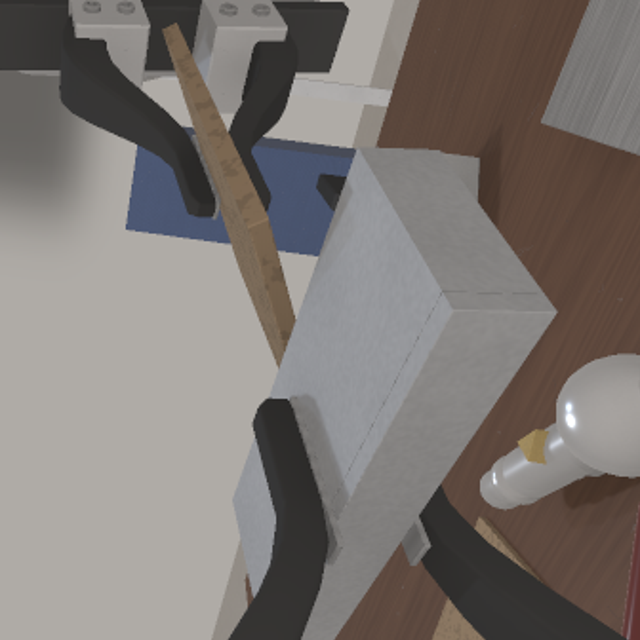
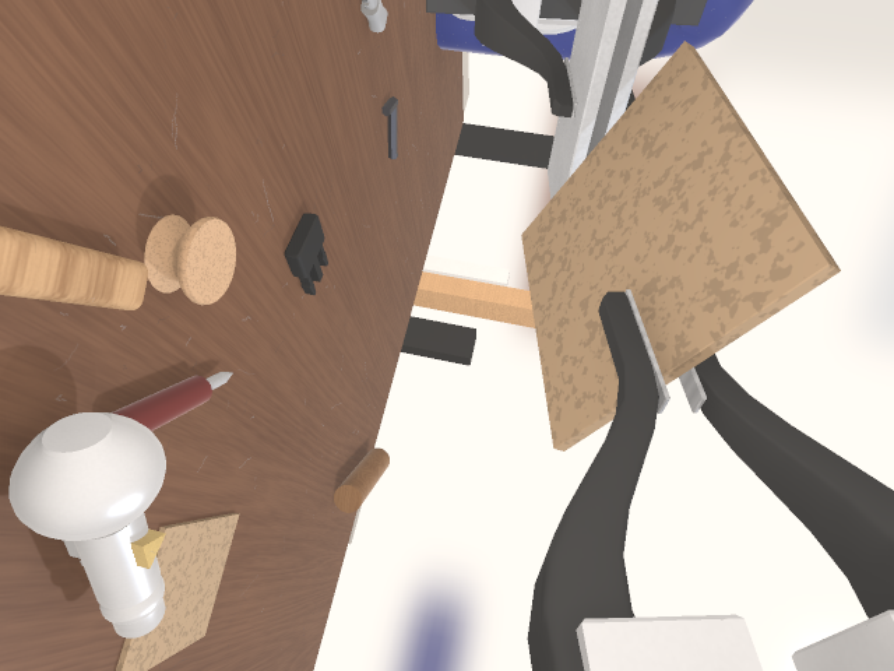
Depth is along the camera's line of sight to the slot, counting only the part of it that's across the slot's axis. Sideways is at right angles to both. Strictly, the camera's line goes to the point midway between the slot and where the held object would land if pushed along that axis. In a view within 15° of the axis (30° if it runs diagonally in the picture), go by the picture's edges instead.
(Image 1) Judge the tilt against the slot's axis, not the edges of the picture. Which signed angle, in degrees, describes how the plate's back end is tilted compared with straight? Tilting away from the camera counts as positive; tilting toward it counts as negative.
-2°
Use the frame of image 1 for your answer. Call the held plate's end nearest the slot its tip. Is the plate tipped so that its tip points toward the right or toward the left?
Its tip points toward the right.
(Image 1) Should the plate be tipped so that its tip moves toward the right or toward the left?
Its tip should move toward the left.
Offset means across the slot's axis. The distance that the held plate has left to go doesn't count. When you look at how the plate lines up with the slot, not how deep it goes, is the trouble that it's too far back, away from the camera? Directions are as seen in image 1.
Yes
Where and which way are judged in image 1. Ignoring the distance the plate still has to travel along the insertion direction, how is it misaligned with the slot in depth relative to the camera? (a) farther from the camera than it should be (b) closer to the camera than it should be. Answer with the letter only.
a
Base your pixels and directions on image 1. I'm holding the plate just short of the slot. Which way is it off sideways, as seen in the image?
Left.
